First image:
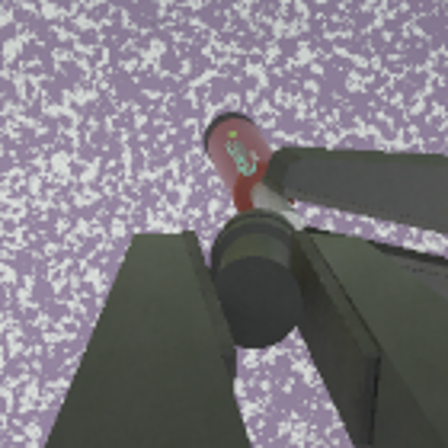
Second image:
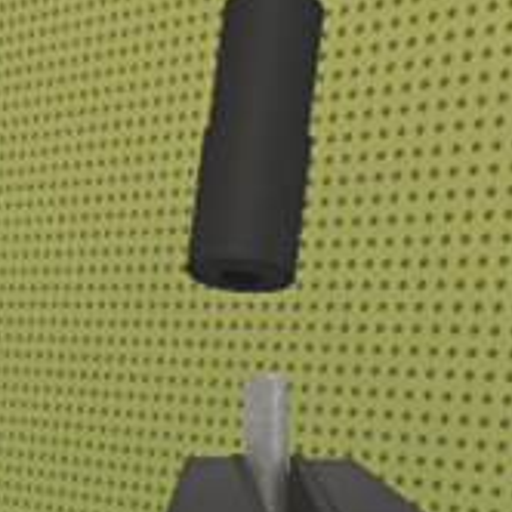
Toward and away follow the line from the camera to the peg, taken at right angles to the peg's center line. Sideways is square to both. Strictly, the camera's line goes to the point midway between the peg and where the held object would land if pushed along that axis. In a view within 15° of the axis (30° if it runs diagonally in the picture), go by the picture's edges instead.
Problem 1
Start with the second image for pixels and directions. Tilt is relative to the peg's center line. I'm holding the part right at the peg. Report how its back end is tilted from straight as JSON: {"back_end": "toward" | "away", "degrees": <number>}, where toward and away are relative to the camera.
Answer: {"back_end": "away", "degrees": 12}
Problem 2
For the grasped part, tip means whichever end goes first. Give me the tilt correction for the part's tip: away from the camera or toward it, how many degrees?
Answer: Away from the camera, 12°
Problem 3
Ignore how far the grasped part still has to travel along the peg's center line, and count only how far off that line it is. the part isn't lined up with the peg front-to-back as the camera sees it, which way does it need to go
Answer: forward, toward the camera
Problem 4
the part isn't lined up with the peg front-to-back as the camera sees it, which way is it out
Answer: back, away from the camera
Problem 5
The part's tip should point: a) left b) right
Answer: b
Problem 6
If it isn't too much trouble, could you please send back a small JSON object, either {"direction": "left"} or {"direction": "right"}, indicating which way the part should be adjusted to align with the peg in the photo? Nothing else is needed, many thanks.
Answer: {"direction": "right"}
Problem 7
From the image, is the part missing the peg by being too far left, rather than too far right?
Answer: Yes
